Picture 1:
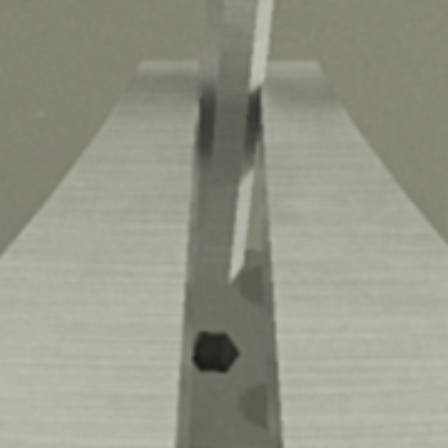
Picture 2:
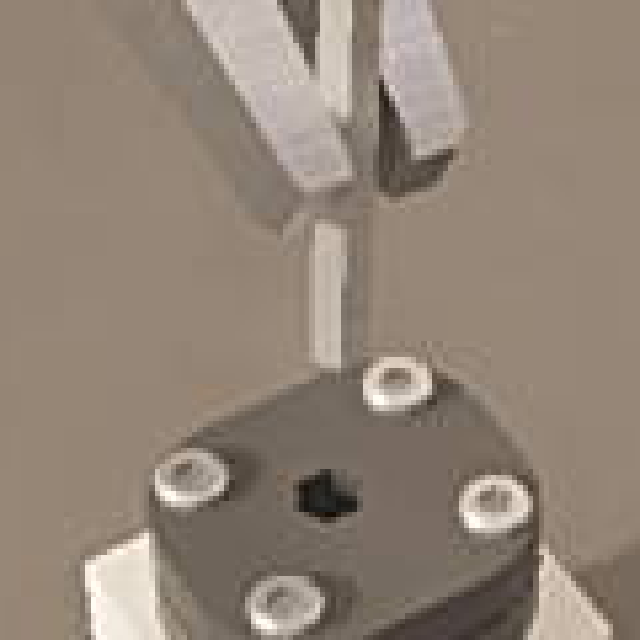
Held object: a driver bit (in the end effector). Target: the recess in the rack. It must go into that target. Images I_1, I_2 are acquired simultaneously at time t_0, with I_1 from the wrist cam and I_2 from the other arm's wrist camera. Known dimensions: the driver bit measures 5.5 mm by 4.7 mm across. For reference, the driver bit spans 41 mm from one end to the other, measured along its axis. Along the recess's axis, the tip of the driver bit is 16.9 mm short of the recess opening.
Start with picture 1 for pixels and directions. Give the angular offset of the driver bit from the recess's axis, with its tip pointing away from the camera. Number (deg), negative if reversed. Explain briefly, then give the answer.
Tip at (215, 265)
30 mm back along its center line: (233, 66)
If it were straight, that would be at (257, 63)
The difference has a component of 6.6 px towards the camera
At about 8.32 px/mm, that's 6.6 / 8.32 = 0.8 mm
Its top leans asin(0.8 / 30) = 2° that way, so its tip points away from the camera
So: 2
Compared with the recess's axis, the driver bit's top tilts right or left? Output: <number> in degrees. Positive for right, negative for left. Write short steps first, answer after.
Tip at (215, 265)
30 mm back along its center line: (233, 66)
If it were straight, that would be at (257, 63)
The difference has a component of 22.8 px left
At about 11.67 px/mm, that's 22.8 / 11.67 = 2.0 mm
Its top leans asin(2.0 / 30) = 4° that way, so its tip points right
So: -4
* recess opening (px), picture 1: (212, 351)
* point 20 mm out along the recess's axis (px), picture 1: (236, 248)
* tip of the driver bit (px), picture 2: (339, 350)
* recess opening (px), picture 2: (328, 495)
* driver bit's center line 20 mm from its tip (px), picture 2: (345, 166)
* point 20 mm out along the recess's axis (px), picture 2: (321, 332)
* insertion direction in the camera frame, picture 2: [-0.05, 0.74, 0.67]
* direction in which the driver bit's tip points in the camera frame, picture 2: [-0.09, 0.77, 0.63]
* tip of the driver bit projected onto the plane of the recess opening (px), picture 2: (345, 486)
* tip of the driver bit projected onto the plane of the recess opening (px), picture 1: (197, 351)
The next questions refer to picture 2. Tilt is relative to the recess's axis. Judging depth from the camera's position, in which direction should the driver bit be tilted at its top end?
Toward the camera's position
